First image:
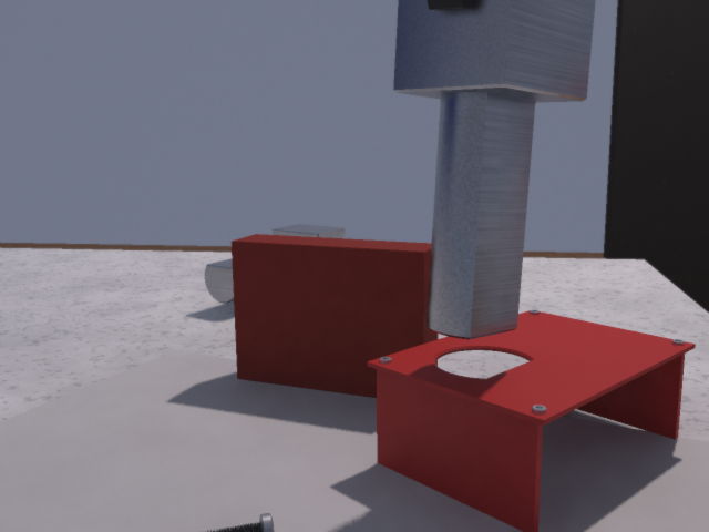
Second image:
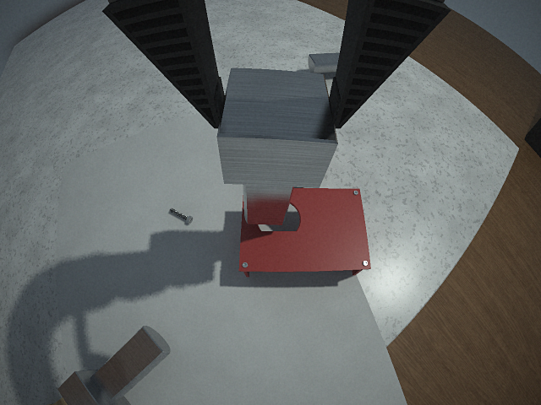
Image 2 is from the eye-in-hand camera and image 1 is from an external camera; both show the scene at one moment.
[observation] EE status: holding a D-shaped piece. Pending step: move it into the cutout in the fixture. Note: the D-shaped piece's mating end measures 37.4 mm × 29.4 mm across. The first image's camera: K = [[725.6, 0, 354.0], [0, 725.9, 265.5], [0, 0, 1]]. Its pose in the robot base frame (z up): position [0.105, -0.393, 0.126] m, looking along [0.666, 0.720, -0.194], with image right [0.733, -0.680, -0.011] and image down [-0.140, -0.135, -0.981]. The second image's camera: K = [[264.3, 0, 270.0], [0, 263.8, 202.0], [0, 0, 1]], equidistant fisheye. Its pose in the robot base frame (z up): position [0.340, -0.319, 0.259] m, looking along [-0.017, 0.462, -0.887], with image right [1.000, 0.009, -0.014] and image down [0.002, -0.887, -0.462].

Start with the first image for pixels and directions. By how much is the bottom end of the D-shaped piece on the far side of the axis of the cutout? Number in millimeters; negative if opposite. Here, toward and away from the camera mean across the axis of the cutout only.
-12
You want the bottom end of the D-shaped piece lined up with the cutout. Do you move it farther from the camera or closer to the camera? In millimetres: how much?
Farther, 12 mm
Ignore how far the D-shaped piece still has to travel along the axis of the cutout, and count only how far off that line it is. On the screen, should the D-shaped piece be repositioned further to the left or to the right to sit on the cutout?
It should be repositioned further to the right.
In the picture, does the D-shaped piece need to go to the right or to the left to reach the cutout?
It needs to go to the right.
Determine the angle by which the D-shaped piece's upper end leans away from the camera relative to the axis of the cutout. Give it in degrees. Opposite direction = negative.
3.6
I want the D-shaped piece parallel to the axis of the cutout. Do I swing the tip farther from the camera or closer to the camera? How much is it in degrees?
Farther, 3.6°
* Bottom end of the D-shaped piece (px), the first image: (472, 329)
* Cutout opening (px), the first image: (484, 361)
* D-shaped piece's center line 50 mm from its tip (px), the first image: (481, 205)
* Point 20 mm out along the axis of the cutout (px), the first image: (485, 315)
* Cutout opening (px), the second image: (278, 218)
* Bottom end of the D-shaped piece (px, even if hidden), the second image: (265, 214)
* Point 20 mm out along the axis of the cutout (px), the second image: (279, 209)
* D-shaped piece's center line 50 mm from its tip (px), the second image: (268, 185)
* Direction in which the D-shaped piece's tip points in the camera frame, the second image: [-0.07, 0.46, 0.89]
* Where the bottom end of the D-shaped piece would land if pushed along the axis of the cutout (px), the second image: (265, 221)
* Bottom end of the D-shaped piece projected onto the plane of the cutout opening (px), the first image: (471, 369)
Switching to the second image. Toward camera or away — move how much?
3 mm away from the camera.
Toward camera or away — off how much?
3 mm toward the camera.
